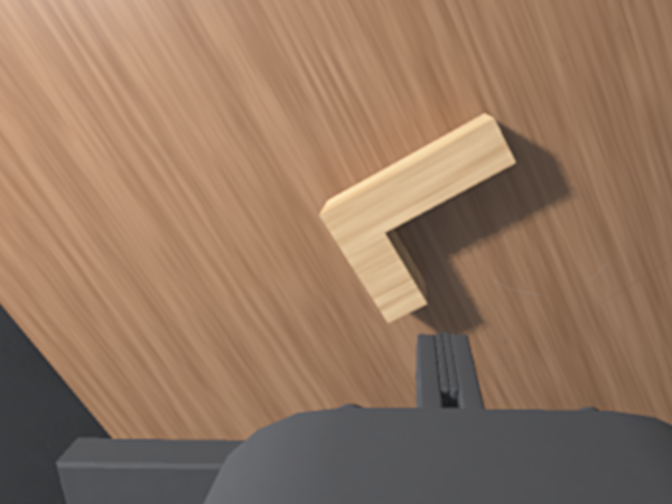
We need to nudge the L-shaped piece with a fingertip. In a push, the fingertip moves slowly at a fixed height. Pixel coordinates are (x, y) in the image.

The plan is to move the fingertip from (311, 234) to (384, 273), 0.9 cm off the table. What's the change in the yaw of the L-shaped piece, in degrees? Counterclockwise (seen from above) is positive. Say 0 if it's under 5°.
18
